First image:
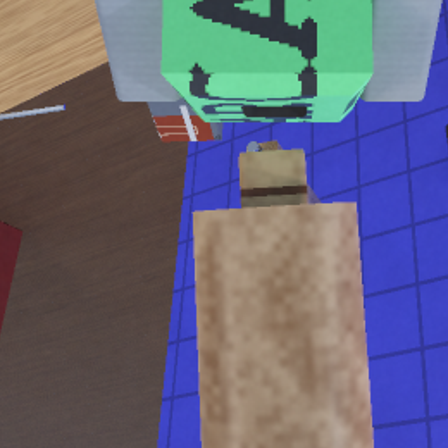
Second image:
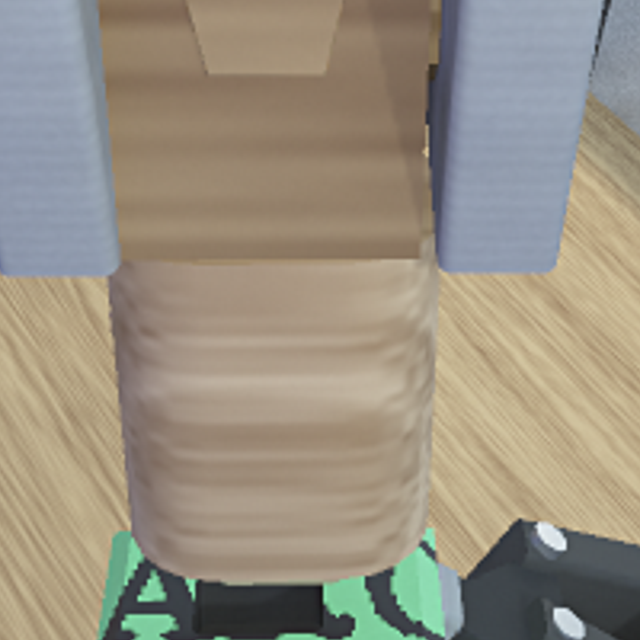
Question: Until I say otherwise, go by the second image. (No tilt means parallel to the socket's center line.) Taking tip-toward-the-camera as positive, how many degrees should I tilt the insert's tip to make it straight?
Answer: 3.4 degrees

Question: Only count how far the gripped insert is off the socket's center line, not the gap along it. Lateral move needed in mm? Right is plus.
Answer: -2.3 mm

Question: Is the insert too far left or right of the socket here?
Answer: right
